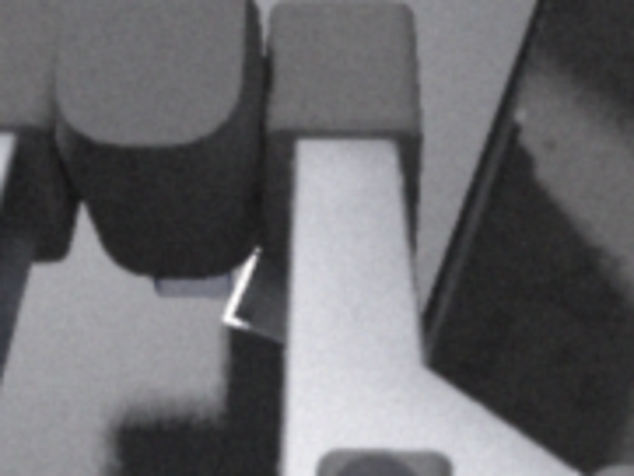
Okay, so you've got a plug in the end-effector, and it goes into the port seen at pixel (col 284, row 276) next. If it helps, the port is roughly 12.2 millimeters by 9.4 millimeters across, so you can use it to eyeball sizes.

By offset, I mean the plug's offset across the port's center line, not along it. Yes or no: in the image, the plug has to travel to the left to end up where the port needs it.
No
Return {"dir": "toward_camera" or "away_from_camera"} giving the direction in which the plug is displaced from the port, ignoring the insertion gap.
{"dir": "toward_camera"}
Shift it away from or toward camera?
Away
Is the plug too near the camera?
Yes
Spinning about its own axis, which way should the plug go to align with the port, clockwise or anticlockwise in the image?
It should go clockwise.
